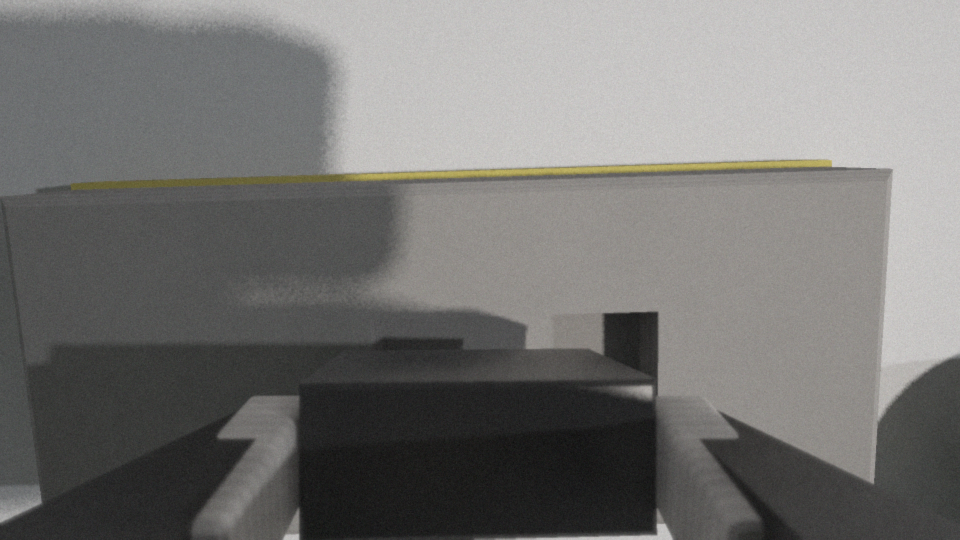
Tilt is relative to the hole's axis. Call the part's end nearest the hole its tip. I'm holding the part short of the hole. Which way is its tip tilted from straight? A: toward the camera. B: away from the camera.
B
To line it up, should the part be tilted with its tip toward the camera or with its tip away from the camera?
Tilt it 10° with its tip toward the camera.
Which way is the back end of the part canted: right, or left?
It's canted right.
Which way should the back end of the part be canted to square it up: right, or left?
It should be canted left.
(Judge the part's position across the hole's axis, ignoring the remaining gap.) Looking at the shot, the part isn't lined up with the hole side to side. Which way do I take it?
Right
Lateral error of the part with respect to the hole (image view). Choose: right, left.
Left
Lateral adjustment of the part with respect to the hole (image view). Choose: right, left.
Right
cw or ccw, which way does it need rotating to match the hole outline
ccw
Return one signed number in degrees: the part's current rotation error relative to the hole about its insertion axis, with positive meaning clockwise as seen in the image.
2
